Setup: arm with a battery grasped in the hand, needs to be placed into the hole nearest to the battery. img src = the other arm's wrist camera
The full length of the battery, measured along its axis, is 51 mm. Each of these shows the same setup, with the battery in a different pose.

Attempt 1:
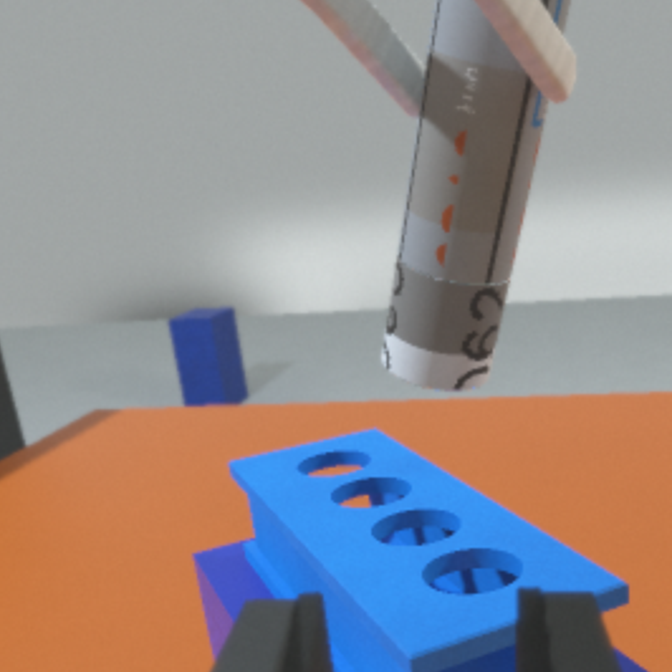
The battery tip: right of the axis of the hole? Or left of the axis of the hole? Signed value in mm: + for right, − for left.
-2.6
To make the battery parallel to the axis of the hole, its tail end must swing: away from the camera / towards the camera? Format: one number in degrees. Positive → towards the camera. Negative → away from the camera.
-11

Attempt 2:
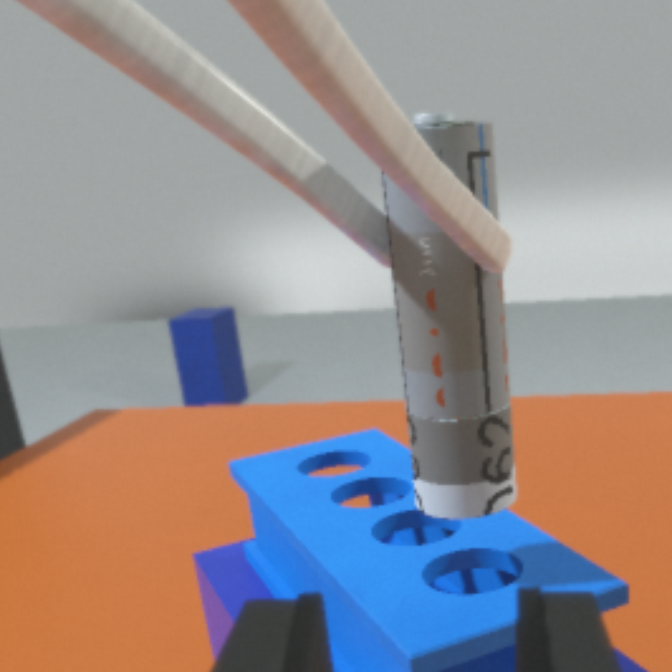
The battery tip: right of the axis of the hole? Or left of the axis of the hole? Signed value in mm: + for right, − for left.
0.0
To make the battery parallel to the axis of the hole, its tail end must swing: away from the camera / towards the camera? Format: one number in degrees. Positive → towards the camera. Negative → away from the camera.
0

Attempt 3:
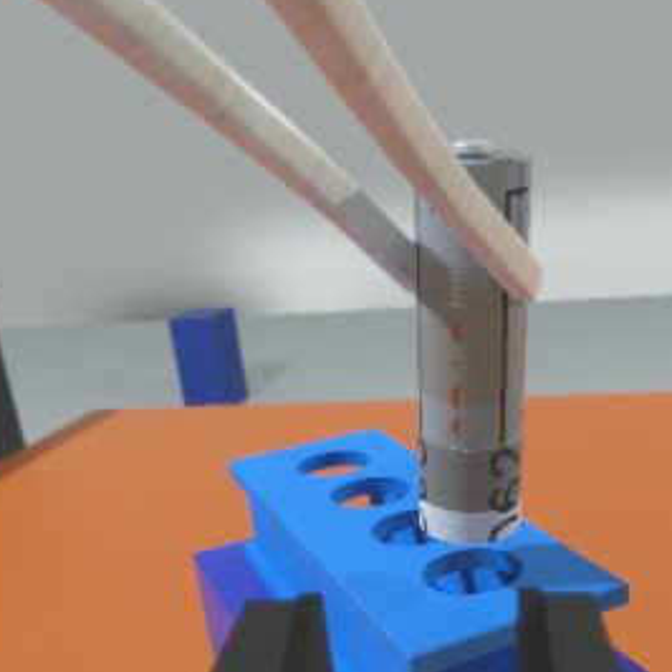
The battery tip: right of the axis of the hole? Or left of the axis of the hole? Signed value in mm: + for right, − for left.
0.2
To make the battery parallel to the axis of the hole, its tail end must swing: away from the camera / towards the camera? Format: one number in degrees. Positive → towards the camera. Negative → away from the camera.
-4

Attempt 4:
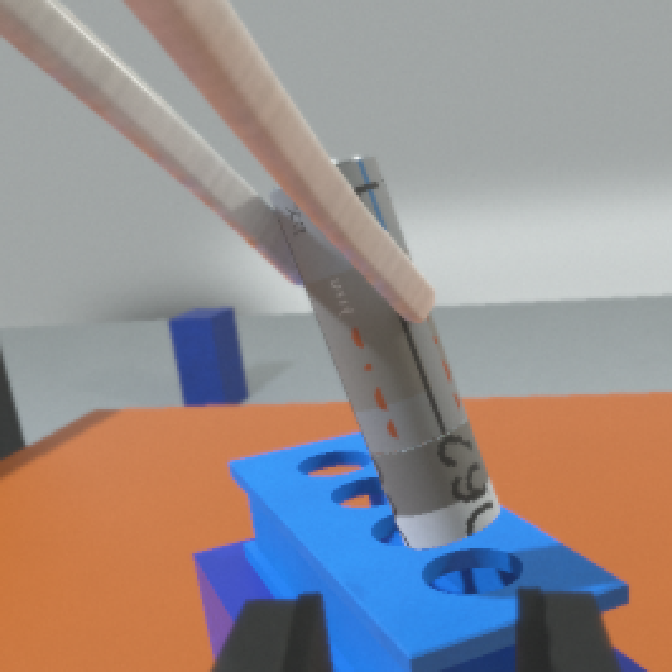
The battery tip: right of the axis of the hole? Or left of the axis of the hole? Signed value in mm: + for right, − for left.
-2.2
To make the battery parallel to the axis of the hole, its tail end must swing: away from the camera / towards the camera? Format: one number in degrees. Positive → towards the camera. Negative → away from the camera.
5
